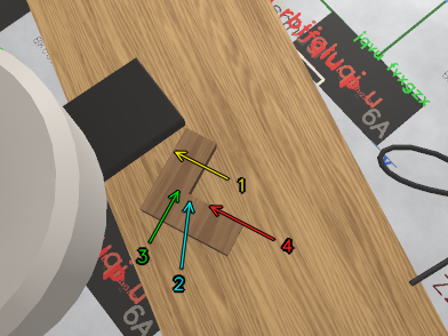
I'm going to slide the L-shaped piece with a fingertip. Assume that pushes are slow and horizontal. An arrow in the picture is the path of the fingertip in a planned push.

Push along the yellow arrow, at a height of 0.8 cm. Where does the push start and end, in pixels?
From [227, 178] to [175, 152]

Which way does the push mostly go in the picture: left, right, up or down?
left

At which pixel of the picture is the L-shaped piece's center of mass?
[190, 196]

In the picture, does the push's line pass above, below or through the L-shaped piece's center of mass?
Above it

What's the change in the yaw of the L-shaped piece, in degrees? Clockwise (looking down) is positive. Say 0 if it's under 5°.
-41
